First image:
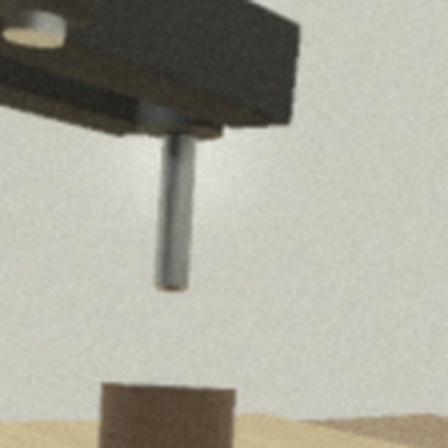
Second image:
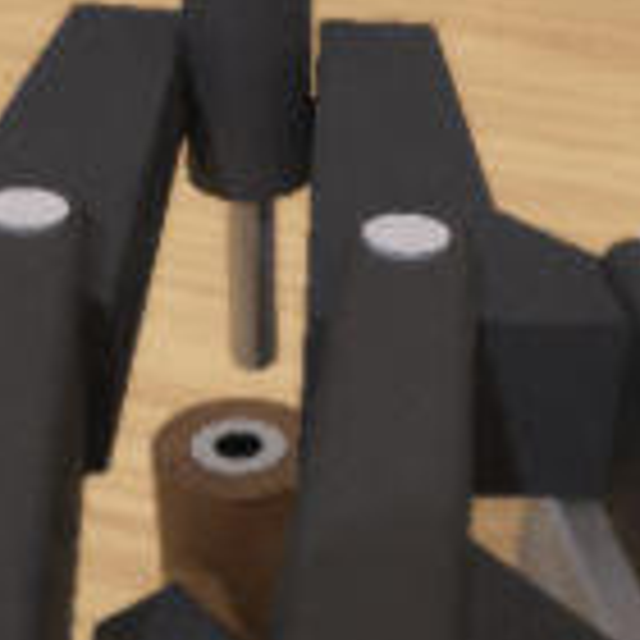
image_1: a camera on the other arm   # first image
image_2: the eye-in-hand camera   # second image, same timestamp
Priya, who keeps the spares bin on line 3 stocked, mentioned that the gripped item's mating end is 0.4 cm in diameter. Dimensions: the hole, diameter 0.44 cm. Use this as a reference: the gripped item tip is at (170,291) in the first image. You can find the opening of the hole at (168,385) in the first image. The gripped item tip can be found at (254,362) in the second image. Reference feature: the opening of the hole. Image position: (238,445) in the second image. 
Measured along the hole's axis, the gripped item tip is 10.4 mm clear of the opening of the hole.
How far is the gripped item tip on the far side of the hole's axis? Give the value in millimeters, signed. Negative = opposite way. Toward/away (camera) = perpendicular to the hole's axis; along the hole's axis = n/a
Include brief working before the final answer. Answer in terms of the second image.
The second image: tip at (254,362), hole at (238,445)
The first image: tip at (170,291), hole at (168,385)
Let g be the gap along the axis, d the offset away from the second image's camera, and s the offset to the right in the second image
s ≈ 1.6 mm
In the second image it looks 7.0 mm out along the axis: 0.81 g + 0.59 d = 7.0
In the first image it looks 10.4 mm out along the axis: 1.0 g = 10.4
Solving: g = 10.4 mm, d = -2.4 mm
=> -2.4
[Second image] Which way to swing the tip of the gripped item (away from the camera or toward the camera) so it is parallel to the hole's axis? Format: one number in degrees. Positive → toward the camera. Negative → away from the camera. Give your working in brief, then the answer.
If it were straight, the gripped item would be seen about 56° from end-on
It's seen about 56° from end-on
Its back end leans 56 - 56 = 0°
=> 0
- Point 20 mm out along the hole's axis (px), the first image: (177,210)
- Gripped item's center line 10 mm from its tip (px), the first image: (176,203)
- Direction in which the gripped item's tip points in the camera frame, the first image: [-0.06, 0.99, -0.12]
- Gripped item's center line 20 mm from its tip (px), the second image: (249,150)
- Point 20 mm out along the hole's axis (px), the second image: (228,251)
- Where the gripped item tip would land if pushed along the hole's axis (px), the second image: (258,460)
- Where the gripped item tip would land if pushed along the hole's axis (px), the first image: (166,385)
